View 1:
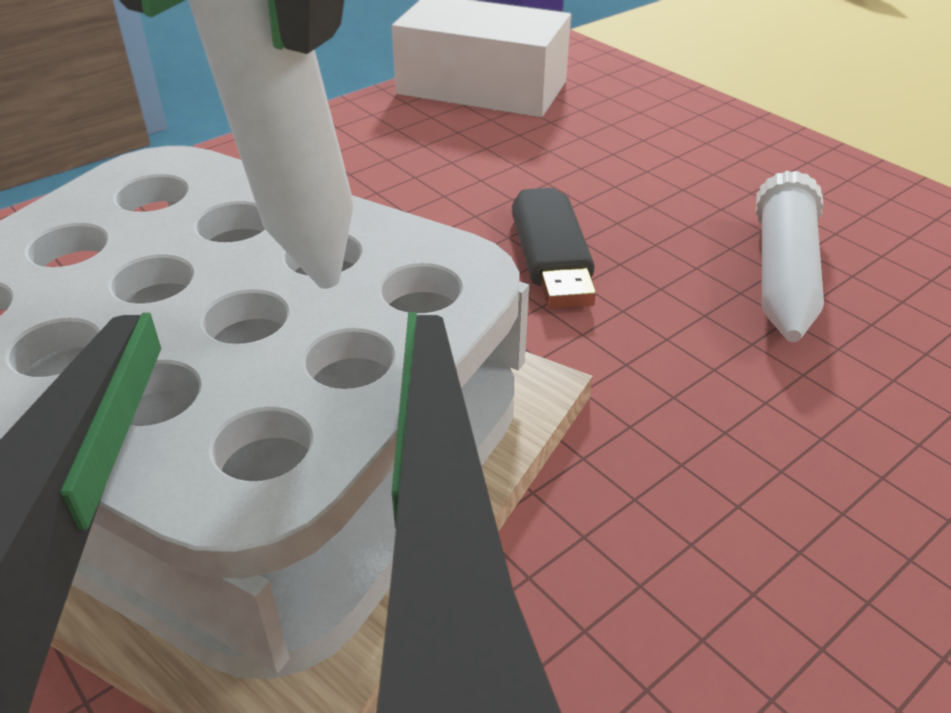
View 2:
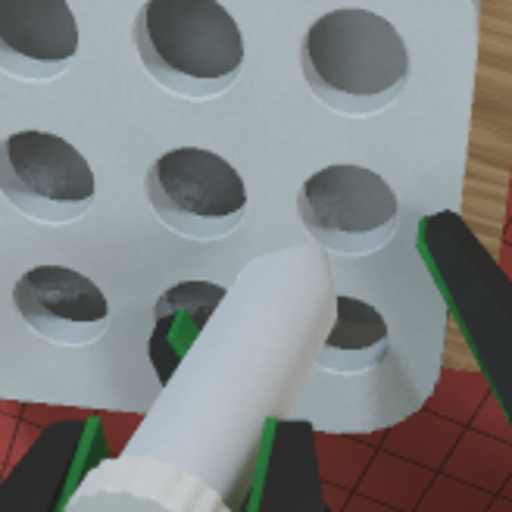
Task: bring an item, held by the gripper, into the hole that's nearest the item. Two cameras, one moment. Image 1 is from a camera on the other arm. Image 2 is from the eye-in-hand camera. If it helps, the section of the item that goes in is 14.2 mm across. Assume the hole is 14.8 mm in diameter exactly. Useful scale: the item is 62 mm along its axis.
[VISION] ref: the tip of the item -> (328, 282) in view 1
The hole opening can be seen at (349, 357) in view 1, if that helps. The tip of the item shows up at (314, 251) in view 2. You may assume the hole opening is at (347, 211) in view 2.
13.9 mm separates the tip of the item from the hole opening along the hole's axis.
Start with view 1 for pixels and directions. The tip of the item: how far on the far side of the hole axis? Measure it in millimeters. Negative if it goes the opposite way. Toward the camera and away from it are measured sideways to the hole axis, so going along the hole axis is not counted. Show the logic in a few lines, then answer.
View 1: tip at (328, 282), hole at (349, 357)
View 2: tip at (314, 251), hole at (347, 211)
Let g be the gap along the axis, d the offset away from view 1's camera, and s the offset to the right in view 1
s ≈ -1.8 mm
In view 1 it looks 12.4 mm out along the axis: 0.76 g + 0.65 d + 0.01 s = 12.4
In view 2 it looks 6.5 mm out along the axis: 0.5 g - 0.56 d - 0.66 s = 6.5
Solving: g = 13.9 mm, d = 2.9 mm
So: +2.9
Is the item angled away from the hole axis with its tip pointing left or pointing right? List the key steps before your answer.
Tip at (328, 282)
30 mm back along its center line: (276, 105)
If it were straight, that would be at (306, 109)
The difference has a component of 29.0 px left
At about 7.2 px/mm, that's 29.0 / 7.2 = 4.0 mm
Its back end leans asin(4.0 / 30) = 8° that way, so its tip points right
So: Right
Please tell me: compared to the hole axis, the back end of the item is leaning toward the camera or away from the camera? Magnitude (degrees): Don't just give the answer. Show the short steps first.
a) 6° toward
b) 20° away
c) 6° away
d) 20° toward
If it were straight, the item would be seen about 54° from end-on
It's seen about 60° from end-on
Its back end leans 60 - 54 = 6° away from the camera, so its tip points toward the camera
So: c
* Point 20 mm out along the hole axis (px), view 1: (337, 260)
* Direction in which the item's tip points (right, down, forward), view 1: [0.15, 0.79, 0.60]
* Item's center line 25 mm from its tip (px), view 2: (256, 351)
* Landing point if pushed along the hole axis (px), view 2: (327, 203)
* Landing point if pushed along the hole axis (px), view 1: (337, 347)
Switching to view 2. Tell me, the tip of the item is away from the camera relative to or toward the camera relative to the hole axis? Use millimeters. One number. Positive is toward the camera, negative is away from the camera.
+0.4
